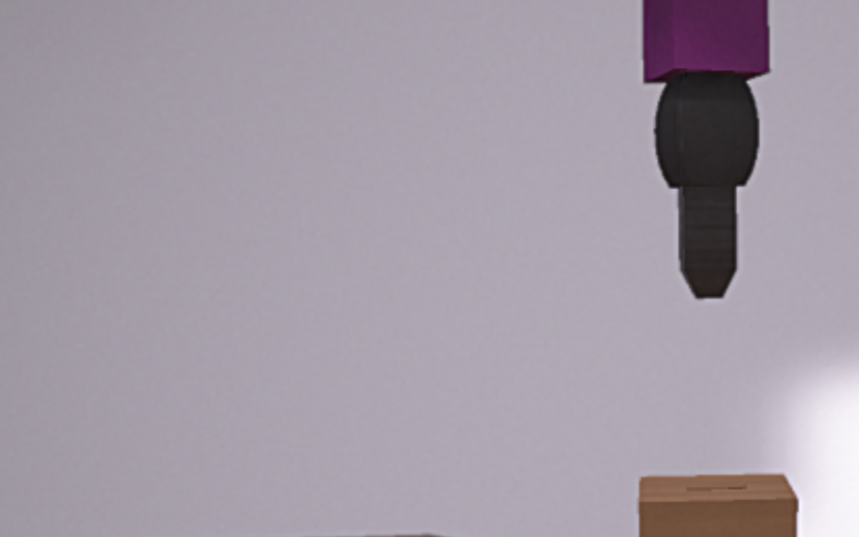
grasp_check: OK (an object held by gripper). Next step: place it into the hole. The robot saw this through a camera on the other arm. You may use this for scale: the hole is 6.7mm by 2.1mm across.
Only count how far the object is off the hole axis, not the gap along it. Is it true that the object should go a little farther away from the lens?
Yes
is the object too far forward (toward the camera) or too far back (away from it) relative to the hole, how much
too far forward, 1.8 mm
